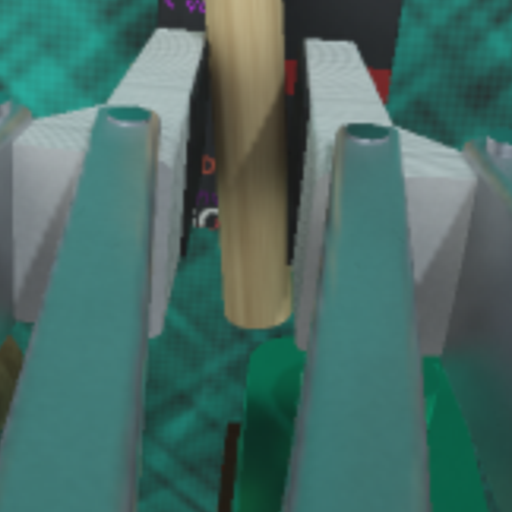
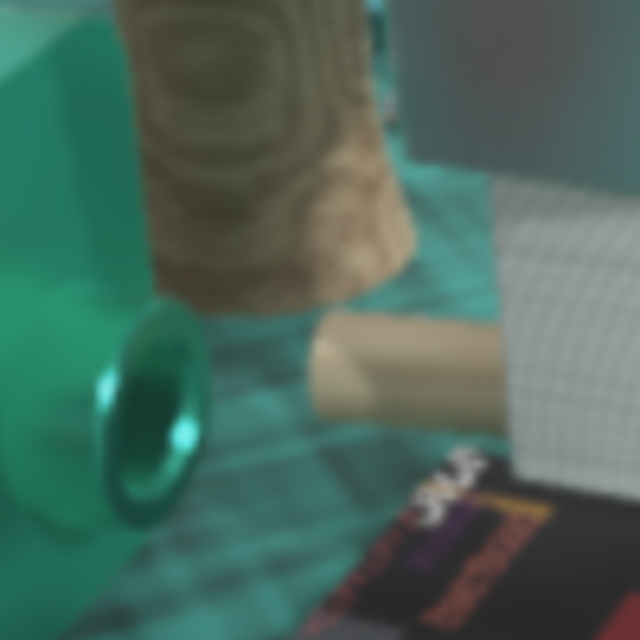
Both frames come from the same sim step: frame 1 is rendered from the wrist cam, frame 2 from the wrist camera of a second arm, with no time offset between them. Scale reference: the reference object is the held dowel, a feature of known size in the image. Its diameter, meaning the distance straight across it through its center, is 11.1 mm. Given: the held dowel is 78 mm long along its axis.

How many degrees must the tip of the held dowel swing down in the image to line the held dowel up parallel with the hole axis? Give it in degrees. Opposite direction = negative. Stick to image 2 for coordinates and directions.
-4
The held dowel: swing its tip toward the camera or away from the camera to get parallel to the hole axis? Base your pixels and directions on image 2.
Away
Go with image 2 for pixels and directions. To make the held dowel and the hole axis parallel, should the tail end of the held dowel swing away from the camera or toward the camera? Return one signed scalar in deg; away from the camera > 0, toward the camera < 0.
-6
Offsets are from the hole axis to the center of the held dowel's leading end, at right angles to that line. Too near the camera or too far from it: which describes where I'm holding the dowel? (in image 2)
Too far from it.
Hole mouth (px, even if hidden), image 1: (371, 368)
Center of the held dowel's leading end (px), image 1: (258, 309)
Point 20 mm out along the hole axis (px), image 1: (390, 269)
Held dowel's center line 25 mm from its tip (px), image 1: (252, 175)
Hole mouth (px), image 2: (158, 417)
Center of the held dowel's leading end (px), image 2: (327, 365)
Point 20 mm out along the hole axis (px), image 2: (346, 450)
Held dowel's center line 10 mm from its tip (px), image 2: (422, 374)
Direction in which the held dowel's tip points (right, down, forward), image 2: [-0.94, -0.04, 0.35]
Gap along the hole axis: 0.87 cm
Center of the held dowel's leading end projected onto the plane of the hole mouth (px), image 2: (251, 353)
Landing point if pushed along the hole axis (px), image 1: (253, 351)
